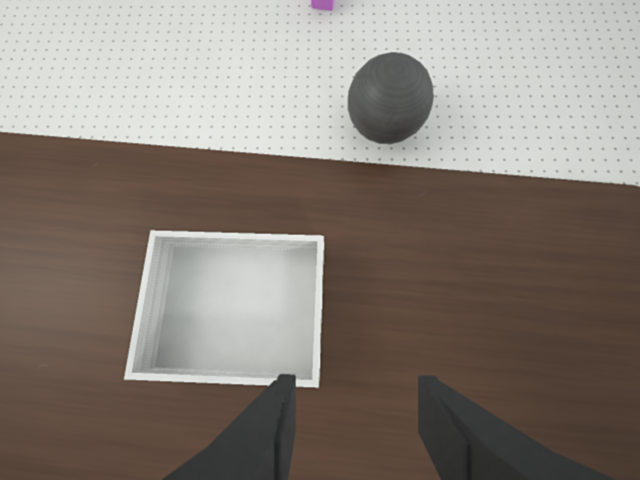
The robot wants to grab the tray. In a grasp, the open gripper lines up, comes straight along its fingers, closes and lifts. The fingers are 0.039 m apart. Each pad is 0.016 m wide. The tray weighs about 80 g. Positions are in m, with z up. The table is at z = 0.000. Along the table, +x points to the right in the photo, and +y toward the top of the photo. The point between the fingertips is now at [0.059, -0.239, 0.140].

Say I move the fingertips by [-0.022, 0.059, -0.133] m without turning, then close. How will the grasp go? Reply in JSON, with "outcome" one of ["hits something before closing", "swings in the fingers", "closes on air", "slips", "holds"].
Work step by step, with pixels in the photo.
Open fingertips: [283, 280] and [335, 280]
Their height above the table: 0.007 m
Way in: clear.
The fingers overlap it by 0.028 m from their tips.
Width at the pads: 0.003 m
Once gripped, the pads press on it head-on.
Weight: about 80 g
Center of mass: [237, 306]
The pads can hold that.
Answer: {"outcome": "holds"}
